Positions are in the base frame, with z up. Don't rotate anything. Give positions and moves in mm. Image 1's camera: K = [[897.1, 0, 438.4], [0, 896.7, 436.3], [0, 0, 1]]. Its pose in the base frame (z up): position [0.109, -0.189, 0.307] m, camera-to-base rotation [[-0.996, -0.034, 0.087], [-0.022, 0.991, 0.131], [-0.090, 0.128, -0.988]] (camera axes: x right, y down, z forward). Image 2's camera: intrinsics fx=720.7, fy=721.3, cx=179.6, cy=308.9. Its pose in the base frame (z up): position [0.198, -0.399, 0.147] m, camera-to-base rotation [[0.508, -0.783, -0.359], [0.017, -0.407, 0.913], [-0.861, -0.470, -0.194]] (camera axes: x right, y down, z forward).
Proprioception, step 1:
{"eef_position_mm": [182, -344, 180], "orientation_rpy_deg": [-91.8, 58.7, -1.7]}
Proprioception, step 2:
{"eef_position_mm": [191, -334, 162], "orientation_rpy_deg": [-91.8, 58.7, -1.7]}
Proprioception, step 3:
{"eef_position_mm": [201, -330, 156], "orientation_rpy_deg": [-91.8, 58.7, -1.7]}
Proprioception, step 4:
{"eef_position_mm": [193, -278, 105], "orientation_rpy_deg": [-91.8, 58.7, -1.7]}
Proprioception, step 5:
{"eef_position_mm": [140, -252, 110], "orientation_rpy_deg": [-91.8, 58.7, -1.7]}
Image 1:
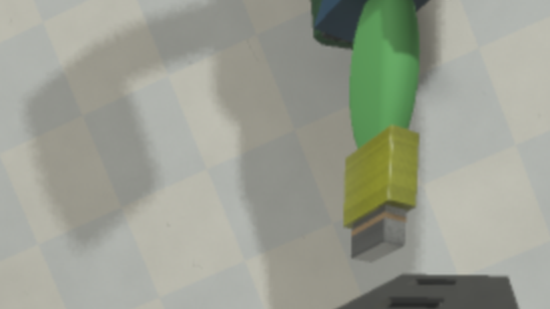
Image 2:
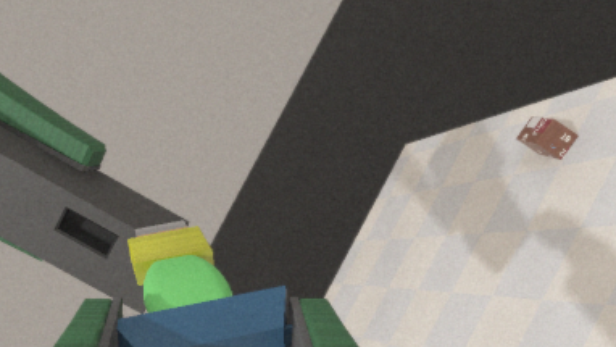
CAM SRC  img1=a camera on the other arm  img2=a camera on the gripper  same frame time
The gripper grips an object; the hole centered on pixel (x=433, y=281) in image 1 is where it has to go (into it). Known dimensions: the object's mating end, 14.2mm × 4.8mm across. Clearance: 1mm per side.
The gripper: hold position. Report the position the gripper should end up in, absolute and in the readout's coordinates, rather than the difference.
[140, -252, 110]
